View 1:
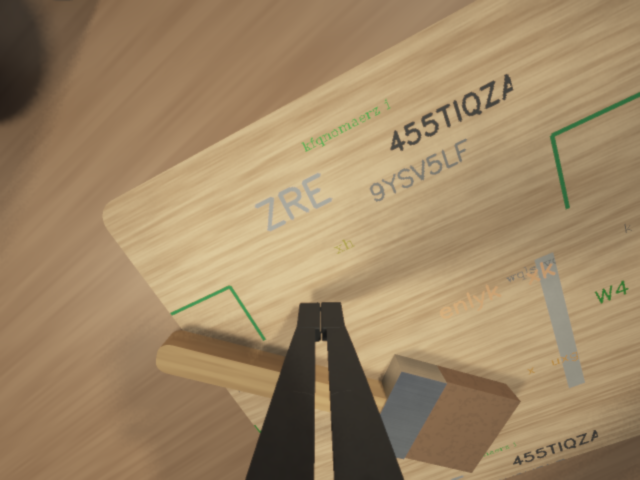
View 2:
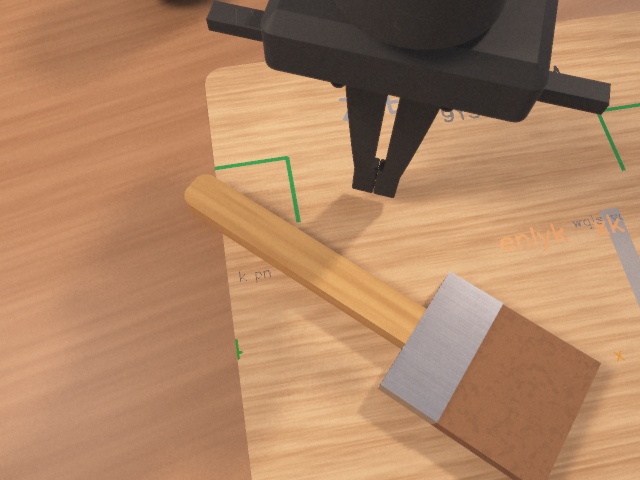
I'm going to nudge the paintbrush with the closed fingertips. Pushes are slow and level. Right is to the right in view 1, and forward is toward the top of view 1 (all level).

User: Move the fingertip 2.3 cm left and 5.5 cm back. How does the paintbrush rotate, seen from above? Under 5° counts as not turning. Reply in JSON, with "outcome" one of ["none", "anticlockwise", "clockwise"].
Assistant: {"outcome": "anticlockwise"}

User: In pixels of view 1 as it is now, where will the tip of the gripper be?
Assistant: (278, 396)

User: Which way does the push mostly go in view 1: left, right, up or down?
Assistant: down

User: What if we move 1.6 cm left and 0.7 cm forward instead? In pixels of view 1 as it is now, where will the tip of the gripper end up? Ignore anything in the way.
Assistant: (286, 295)

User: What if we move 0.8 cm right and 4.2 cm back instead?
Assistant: (334, 376)

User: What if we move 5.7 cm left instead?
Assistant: (204, 308)

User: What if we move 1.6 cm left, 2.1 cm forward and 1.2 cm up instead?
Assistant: (283, 279)

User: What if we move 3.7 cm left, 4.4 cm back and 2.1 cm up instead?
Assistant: (242, 415)
